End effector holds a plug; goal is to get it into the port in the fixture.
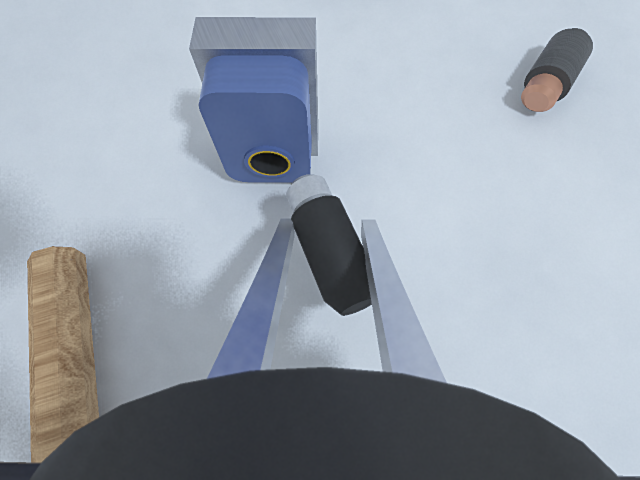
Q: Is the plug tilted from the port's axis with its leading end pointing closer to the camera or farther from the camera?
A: farther

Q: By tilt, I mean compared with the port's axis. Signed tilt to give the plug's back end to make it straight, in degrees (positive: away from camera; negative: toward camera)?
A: +4.3°

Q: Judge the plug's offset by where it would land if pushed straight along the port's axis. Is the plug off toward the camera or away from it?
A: toward

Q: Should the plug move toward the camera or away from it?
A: away

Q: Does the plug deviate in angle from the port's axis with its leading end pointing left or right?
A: left
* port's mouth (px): (269, 163)
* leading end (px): (303, 183)
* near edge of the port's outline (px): (269, 152)
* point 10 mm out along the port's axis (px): (267, 182)
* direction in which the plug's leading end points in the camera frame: [-0.37, -0.84, 0.39]
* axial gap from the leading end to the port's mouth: 18.6 mm
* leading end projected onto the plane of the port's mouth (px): (305, 146)
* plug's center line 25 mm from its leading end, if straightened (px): (301, 240)
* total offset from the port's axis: 21.7 mm
